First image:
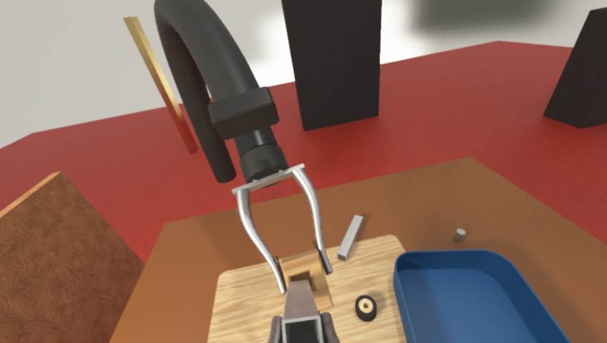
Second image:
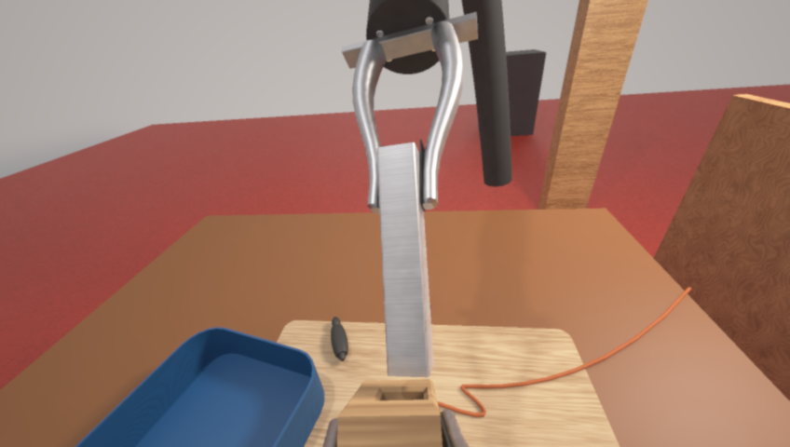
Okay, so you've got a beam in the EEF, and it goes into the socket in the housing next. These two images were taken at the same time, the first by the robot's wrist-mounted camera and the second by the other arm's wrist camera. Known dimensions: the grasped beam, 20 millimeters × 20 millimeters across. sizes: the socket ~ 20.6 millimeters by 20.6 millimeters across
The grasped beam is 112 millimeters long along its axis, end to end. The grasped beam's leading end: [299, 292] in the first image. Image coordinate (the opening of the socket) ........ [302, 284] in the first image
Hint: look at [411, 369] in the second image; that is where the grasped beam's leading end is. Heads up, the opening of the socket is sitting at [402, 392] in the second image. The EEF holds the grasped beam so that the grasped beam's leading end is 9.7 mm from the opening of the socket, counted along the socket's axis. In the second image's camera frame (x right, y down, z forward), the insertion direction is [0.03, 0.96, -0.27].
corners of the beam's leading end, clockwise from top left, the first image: [287, 282], [308, 279], [310, 302], [289, 305]
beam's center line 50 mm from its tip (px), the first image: [300, 306]
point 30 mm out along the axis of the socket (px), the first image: [304, 296]
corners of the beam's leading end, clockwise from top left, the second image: [396, 362], [434, 363], [429, 377], [386, 376]
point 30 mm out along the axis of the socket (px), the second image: [399, 326]
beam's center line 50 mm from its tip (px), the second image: [405, 266]
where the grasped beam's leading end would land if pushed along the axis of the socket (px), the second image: [412, 391]
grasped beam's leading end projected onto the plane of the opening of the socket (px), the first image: [298, 288]

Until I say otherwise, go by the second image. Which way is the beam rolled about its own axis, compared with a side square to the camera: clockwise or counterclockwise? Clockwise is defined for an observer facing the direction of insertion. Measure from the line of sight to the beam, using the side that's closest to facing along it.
clockwise

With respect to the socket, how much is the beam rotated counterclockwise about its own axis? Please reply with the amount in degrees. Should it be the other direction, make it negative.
-9.7

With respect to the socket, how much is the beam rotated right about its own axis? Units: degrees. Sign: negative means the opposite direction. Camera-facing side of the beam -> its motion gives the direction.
-9.7

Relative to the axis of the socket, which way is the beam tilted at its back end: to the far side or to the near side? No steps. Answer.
near side

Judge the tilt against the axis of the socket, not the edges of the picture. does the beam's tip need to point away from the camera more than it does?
no

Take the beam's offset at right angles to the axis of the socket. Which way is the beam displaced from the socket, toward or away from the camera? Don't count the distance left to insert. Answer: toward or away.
away

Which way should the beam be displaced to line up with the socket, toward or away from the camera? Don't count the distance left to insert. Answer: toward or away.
toward

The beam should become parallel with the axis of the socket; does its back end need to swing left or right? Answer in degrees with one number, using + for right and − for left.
0.8
